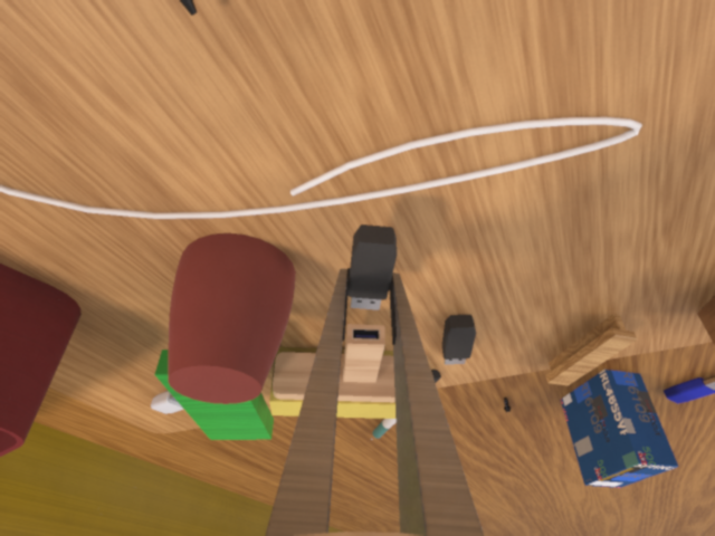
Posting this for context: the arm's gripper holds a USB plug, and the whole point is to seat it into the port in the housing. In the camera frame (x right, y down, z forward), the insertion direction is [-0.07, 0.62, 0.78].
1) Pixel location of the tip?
(365, 304)

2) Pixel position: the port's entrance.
(366, 334)

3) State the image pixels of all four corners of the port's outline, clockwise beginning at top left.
(353, 329), (378, 330), (379, 339), (353, 338)

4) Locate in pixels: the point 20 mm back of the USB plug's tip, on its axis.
(369, 276)

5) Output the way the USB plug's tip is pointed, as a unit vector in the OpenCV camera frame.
[-0.07, 0.59, 0.80]

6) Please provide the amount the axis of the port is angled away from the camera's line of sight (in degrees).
30.7

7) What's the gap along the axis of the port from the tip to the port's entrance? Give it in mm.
35 mm

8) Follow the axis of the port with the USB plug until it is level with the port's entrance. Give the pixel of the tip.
(358, 345)

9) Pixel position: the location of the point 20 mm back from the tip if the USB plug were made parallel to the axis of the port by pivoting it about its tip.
(369, 275)

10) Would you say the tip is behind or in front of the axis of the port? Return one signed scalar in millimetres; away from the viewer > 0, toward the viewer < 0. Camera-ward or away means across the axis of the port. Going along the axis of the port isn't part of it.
-7

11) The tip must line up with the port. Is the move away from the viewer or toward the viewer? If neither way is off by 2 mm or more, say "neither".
away

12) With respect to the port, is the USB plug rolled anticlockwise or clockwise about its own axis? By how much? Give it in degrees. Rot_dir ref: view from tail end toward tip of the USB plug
2.6° clockwise

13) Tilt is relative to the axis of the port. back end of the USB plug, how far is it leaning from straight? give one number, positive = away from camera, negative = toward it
-1.9°

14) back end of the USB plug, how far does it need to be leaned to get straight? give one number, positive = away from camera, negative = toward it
+1.9°
